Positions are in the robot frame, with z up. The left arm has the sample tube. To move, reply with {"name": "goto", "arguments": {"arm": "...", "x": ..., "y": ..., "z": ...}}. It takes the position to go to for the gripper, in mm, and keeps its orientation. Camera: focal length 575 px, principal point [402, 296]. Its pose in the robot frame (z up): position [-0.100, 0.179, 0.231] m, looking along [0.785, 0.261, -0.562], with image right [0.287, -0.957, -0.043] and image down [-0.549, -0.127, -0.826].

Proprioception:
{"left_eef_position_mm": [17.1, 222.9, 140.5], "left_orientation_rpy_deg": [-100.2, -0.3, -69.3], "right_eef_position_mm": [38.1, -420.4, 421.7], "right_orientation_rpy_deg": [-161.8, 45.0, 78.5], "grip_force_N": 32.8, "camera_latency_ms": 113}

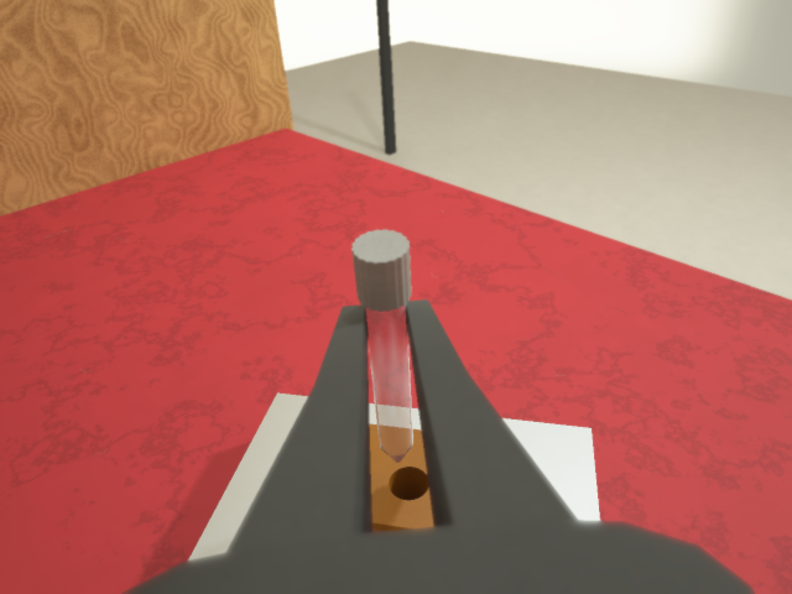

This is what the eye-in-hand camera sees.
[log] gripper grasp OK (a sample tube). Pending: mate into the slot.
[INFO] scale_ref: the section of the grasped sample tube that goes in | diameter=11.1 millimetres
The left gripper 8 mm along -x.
{"name": "goto", "arguments": {"arm": "left", "x": 9.1, "y": 222.9, "z": 140.5}}

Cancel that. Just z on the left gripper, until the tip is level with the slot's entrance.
{"name": "goto", "arguments": {"arm": "left", "x": 17.1, "y": 222.9, "z": 130.5}}
